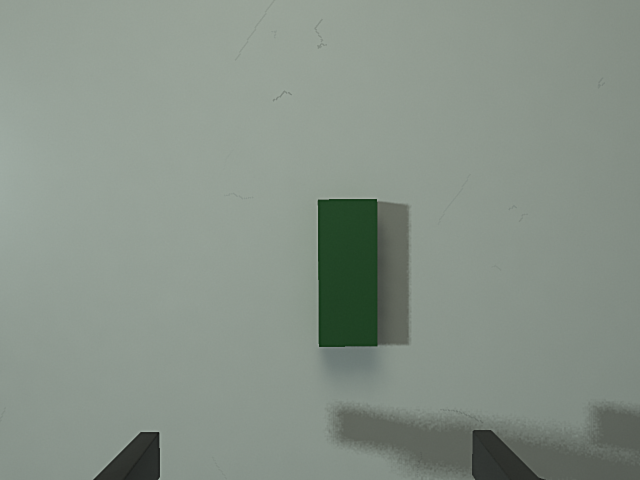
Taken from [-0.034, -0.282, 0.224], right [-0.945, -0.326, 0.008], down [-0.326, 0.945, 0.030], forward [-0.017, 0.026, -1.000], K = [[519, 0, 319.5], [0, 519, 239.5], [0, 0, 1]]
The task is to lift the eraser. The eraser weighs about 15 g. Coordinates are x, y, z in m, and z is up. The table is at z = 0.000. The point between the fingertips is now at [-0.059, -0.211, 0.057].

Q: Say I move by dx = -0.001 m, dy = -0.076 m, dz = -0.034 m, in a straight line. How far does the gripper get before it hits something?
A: All the way

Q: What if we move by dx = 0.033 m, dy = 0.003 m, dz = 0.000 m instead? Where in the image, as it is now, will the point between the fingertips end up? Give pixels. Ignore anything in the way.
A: [217, 429]

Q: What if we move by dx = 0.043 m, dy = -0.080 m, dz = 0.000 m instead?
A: [271, 177]

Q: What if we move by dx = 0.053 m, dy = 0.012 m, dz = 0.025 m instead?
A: [122, 474]
